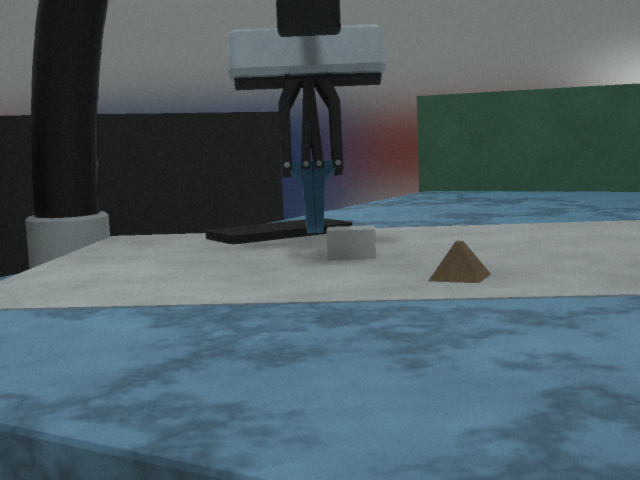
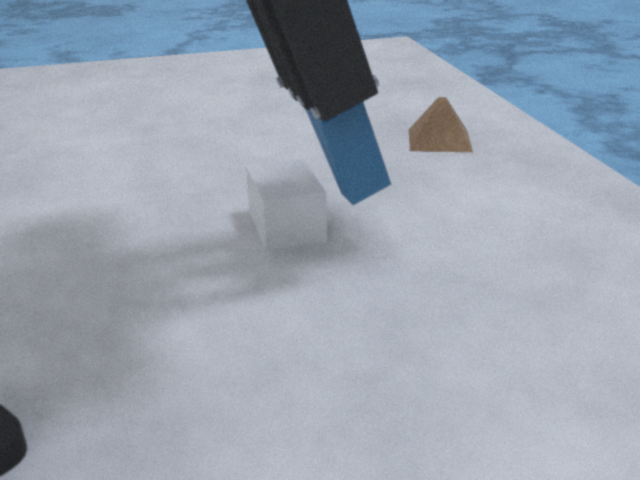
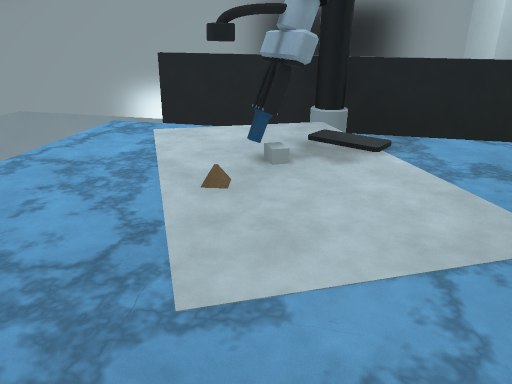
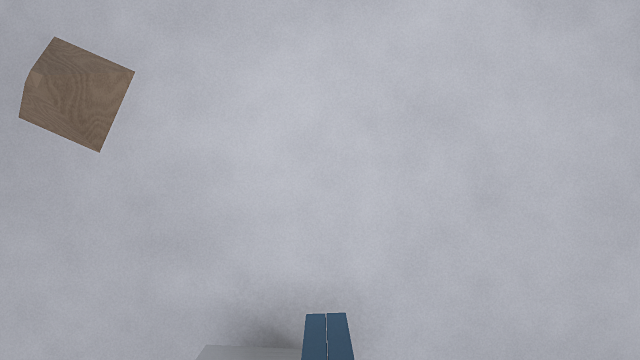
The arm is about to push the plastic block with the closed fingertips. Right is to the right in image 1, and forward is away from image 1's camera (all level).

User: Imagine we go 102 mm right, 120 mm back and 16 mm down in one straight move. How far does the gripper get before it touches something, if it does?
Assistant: About 124 mm
